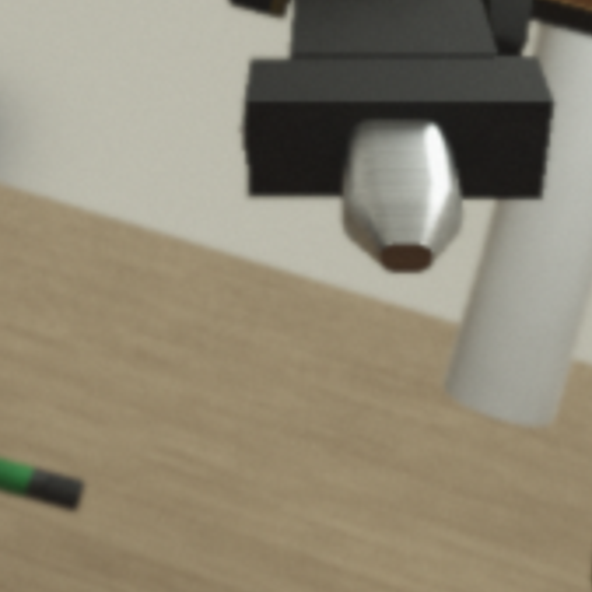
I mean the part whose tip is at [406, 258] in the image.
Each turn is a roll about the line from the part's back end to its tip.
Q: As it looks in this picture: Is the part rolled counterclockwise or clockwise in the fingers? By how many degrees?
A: 17 degrees counterclockwise
